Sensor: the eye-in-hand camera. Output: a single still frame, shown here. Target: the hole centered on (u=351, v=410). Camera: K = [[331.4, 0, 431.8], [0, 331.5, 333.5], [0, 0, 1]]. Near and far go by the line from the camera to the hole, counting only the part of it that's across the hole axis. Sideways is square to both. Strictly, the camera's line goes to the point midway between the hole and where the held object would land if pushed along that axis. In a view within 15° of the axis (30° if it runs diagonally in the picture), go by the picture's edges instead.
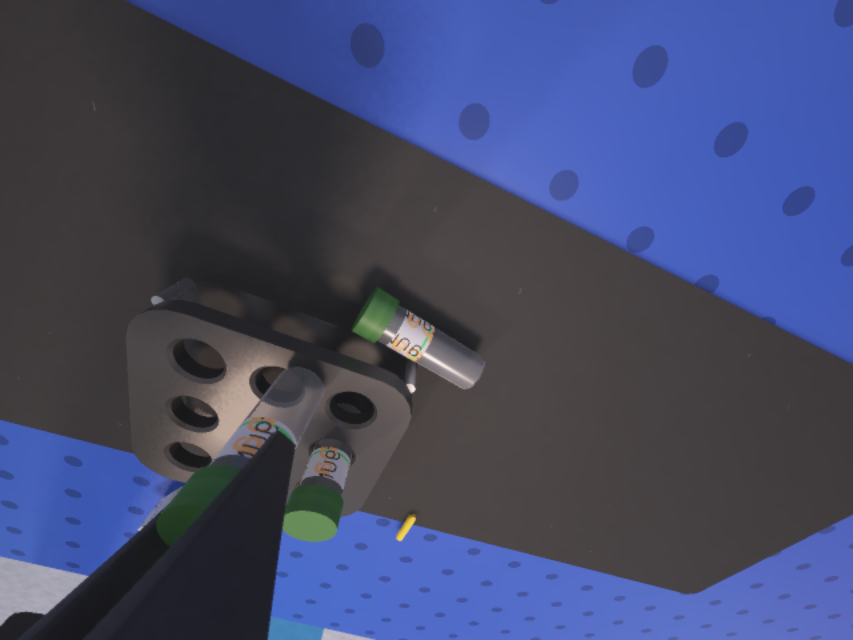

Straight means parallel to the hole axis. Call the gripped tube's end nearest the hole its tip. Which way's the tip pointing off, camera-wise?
Away from the camera.
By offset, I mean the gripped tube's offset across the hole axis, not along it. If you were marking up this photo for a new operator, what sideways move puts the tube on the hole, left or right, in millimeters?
Right, 21.4 mm
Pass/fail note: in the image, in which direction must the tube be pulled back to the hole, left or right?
Right
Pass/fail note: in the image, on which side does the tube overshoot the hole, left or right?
Left
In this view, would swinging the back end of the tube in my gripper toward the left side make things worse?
Yes
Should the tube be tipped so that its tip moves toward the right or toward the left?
Its tip should move toward the left.
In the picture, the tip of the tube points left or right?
right
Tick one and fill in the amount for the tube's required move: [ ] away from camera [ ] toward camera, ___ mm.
Away from camera, 7.8 mm
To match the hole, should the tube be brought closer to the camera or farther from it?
Farther
